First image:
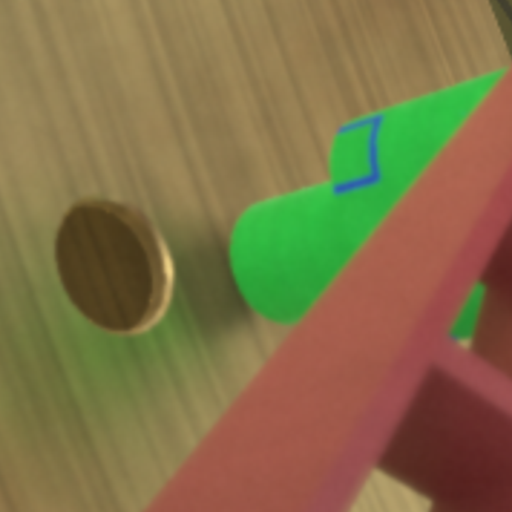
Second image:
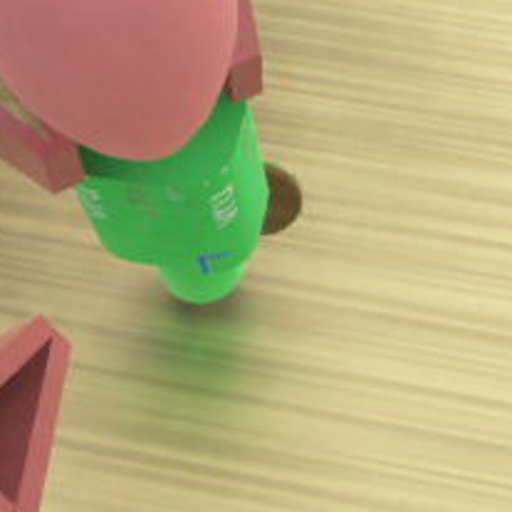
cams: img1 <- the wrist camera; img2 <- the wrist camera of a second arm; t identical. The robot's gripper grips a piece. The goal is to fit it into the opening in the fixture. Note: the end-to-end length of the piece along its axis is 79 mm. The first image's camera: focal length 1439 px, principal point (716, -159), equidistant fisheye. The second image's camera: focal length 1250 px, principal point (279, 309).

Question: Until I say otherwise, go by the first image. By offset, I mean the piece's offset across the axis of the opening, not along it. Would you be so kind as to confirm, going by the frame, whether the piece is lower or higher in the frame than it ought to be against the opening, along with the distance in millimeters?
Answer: Lower, 4.8 mm
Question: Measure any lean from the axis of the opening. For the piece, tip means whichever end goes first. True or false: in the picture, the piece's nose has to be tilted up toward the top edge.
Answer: False
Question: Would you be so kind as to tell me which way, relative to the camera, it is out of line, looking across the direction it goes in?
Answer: Away from the camera
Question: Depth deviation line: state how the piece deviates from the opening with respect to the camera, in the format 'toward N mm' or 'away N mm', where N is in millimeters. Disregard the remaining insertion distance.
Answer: away 13.2 mm
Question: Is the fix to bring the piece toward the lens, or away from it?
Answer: Toward the lens, 13.2 mm.
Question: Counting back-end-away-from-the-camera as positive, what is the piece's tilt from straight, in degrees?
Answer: 4 degrees
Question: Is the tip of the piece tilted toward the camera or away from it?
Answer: toward
